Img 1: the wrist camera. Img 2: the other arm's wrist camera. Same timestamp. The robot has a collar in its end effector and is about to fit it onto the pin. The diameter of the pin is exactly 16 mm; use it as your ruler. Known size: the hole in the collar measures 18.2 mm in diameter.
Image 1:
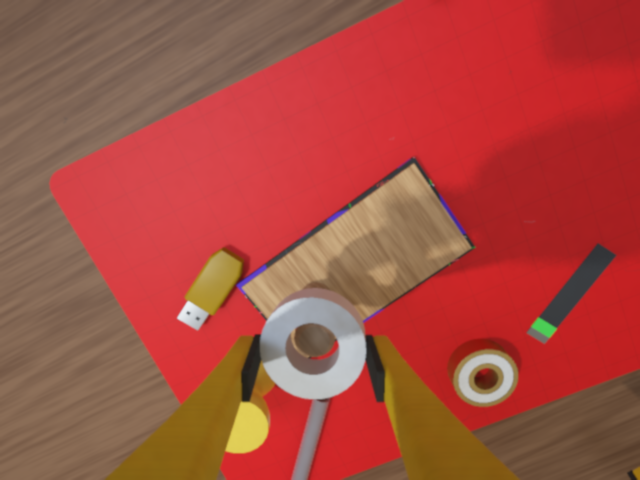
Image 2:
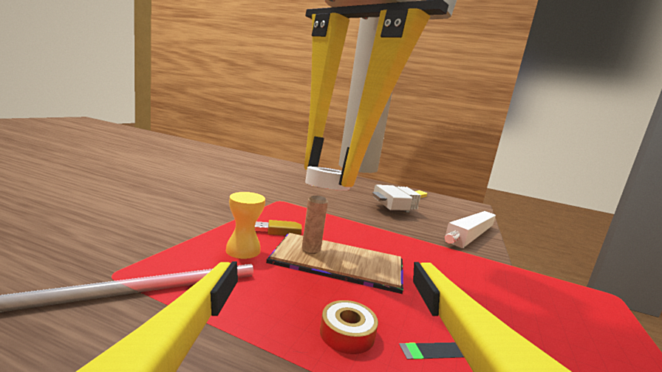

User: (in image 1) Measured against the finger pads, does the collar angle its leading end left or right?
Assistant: right
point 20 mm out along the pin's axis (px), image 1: (313, 369)
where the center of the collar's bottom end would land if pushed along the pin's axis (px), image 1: (316, 324)
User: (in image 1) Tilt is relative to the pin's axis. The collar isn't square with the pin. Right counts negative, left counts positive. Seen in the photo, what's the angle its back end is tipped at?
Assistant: 5°
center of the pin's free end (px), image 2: (318, 197)
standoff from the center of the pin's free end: 9.6 mm
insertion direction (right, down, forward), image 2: [-0.14, 0.95, 0.26]
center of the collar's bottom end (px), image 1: (315, 335)
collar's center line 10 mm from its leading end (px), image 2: (329, 173)
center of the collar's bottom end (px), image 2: (327, 185)
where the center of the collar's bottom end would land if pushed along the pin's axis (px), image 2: (325, 197)
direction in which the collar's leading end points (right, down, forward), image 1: [0.09, -0.15, 0.98]
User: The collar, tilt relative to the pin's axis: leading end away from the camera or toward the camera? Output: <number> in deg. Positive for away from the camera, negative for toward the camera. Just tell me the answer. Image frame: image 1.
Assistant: 6
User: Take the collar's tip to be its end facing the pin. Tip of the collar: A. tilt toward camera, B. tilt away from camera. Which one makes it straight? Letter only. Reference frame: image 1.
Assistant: A
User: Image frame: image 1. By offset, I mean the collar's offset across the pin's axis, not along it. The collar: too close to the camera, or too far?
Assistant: Too close
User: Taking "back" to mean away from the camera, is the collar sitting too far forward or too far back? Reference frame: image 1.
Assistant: too far forward
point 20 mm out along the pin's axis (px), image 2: (321, 173)
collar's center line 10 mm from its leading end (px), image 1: (313, 346)
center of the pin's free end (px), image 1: (314, 341)
